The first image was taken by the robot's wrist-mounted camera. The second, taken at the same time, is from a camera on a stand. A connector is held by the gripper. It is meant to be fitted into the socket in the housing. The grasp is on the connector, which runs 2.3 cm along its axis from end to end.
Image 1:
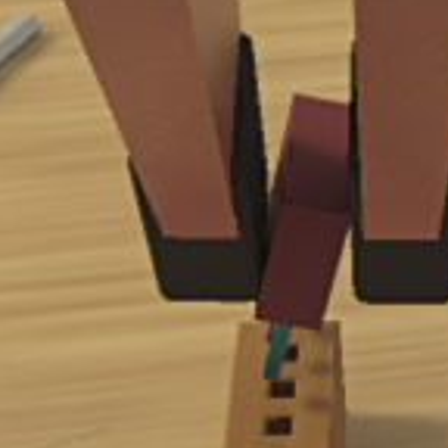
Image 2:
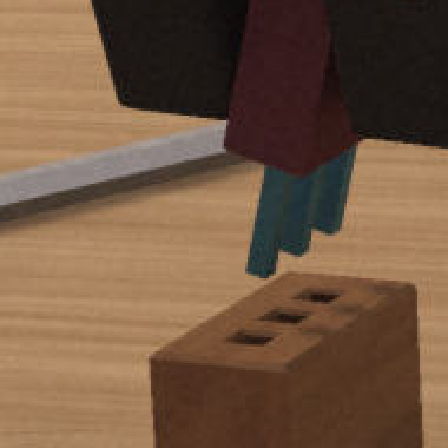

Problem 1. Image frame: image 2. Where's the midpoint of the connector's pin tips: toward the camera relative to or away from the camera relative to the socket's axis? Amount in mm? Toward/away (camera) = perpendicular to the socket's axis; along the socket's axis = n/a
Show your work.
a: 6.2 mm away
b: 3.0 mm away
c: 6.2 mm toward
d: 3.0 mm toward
Image 2: leading end at (293, 250), socket at (286, 315)
Image 1: leading end at (274, 337), socket at (282, 387)
Let g be the gap along the axis, d the offset away from image 2's camera, and s the offset to the right in image 2
s ≈ 0.8 mm
In image 2 it looks 4.4 mm out along the axis: 0.96 g + 0.29 d = 4.4
In image 1 it looks 4.8 mm out along the axis: 0.74 g + 0.63 d + 0.23 s = 4.8
Solving: g = 3.7 mm, d = 3.0 mm
So: b

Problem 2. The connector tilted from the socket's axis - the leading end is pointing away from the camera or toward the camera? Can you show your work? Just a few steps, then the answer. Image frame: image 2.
If it were straight, the connector would be seen about 74° from end-on
It's seen about 66° from end-on
Its upper end leans 74 - 66 = 8° toward the camera, so its leading end points away from the camera
So: Away

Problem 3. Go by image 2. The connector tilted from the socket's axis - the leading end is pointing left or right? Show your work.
Leading end at (293, 250)
10 mm back along its center line: (320, 117)
If it were straight, that would be at (286, 108)
The difference has a component of 33.0 px right
At about 14.83 px/mm, that's 33.0 / 14.83 = 2.2 mm
Its upper end leans asin(2.2 / 10) = 13° that way, so its leading end points left
So: Left

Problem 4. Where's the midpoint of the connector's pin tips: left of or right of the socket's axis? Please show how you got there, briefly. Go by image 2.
Leading end at (293, 250), socket at (286, 315)
Gap along the axis ≈ 3.7 mm
Pushed straight in, it lands at (296, 302)
Its miss has a component of 11.0 px right
Scale that way ≈ 14.64 px/mm
Offset = 11.0 / 14.64 = 0.8 mm
So: Right

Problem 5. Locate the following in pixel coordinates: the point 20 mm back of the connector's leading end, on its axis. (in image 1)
(315, 176)

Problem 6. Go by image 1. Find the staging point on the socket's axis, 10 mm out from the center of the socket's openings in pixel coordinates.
(274, 307)

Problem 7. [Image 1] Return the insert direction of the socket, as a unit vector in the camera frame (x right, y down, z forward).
[0.03, 0.80, 0.60]

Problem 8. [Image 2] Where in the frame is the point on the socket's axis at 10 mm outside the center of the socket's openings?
(278, 173)

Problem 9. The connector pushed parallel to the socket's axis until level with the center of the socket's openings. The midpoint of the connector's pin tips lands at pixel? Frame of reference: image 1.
(277, 366)

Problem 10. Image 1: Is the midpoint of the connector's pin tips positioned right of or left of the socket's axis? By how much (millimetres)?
Left, 0.3 mm
